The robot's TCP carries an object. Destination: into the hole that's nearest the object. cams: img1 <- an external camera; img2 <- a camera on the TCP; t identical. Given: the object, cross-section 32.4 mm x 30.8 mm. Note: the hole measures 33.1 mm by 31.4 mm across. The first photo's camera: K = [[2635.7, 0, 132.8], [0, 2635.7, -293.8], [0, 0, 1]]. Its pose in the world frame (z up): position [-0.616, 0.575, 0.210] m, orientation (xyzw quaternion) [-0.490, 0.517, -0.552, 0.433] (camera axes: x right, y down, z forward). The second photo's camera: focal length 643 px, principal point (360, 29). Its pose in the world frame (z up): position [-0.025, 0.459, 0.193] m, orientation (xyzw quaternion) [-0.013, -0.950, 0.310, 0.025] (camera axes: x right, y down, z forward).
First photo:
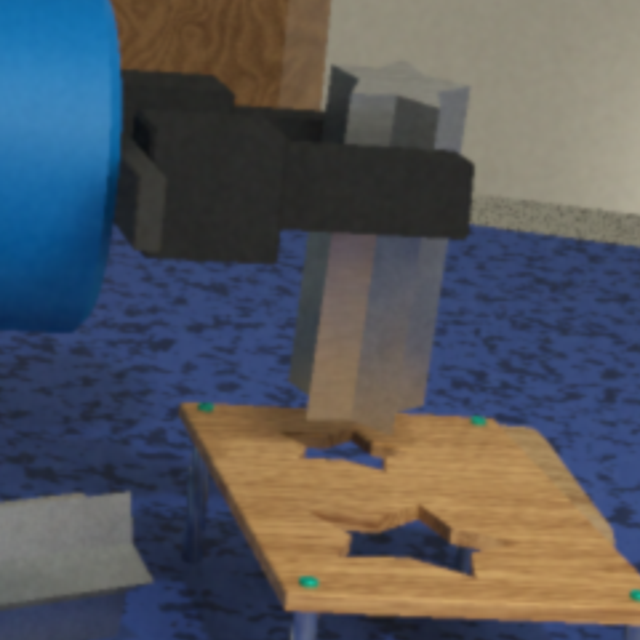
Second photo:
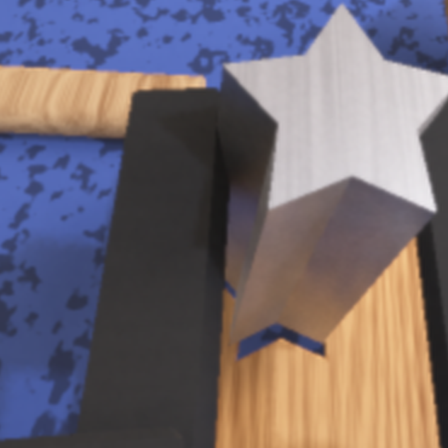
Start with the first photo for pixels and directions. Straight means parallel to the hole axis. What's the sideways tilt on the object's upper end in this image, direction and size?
Right, 2°

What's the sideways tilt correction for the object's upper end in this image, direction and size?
Left, 2°

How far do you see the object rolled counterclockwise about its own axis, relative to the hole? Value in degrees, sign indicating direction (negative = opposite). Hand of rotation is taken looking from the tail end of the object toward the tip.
1

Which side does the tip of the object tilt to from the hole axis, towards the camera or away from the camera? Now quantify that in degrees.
10° away

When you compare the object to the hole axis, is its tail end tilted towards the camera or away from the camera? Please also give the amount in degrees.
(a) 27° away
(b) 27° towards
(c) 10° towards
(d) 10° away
c

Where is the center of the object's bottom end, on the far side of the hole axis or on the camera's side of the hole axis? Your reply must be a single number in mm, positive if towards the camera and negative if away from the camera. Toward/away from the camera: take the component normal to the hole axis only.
-1

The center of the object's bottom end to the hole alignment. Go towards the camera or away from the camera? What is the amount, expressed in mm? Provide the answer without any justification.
1 mm towards
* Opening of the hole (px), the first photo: (345, 447)
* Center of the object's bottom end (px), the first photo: (353, 402)
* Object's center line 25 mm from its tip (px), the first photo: (367, 303)
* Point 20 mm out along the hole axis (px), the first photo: (353, 363)
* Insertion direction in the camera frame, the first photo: [-0.09, 1.00, 0.02]
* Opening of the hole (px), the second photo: (281, 294)
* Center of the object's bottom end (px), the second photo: (276, 278)
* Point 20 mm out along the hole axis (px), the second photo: (276, 270)
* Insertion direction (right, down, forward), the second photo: [-0.04, 0.59, 0.81]
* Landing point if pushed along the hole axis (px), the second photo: (279, 290)
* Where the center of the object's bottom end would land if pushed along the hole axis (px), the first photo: (349, 446)

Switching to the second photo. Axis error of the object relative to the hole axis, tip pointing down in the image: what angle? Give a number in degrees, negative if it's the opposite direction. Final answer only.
0
